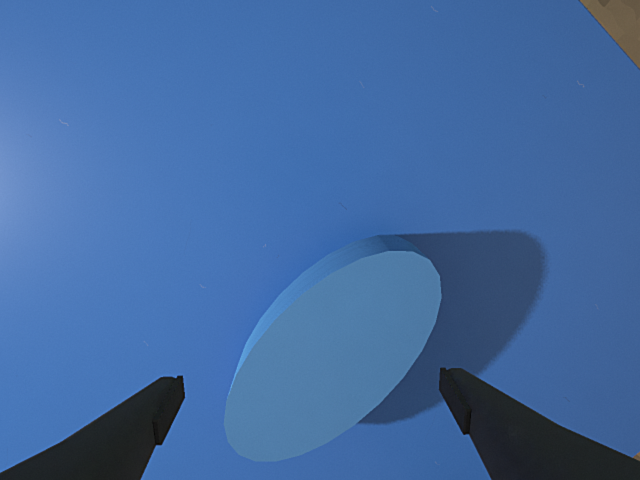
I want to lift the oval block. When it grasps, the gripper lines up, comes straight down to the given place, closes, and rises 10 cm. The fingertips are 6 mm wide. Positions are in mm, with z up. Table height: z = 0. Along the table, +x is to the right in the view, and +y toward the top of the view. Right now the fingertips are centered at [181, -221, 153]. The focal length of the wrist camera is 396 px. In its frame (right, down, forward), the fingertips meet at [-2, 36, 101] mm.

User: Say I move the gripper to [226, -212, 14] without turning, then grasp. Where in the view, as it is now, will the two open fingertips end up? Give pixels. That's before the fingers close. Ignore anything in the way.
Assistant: [331, 232] and [440, 230]

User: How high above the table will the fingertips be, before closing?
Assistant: 14 mm

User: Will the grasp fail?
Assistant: Yes

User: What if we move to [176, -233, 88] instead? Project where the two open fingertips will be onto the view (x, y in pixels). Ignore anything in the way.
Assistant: [222, 320] and [376, 316]

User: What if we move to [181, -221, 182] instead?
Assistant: [137, 476] and [487, 464]

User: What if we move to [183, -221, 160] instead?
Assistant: [187, 401] and [457, 392]

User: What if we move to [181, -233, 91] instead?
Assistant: [232, 321] and [388, 317]

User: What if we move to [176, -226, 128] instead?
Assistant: [193, 353] and [397, 347]

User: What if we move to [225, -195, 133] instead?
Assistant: [353, 264] and [572, 259]

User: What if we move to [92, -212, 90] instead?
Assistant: [5, 275] and [170, 271]
